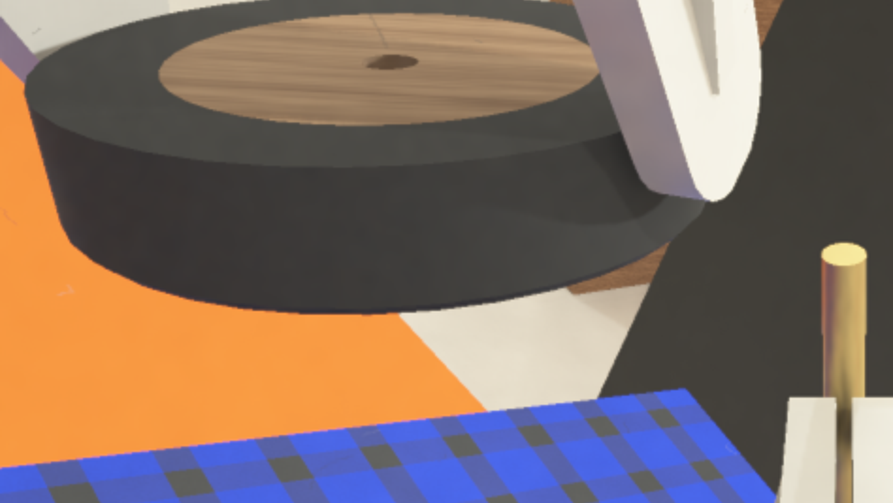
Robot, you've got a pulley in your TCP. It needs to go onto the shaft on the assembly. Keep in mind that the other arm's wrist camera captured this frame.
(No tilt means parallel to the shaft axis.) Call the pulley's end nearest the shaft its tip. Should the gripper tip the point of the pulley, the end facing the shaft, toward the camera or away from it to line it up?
Away from it
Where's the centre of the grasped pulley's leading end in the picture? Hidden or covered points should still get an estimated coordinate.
(406, 191)
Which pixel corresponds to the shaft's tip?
(844, 254)
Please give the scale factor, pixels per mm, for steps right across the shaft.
12.2
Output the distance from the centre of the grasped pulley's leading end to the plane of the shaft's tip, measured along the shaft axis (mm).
7.4 mm
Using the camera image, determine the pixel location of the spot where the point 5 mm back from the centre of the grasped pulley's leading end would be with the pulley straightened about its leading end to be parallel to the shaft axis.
(391, 128)
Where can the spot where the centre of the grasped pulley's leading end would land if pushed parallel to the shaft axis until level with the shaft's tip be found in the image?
(426, 276)
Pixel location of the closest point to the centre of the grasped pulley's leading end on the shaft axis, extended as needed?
(844, 169)
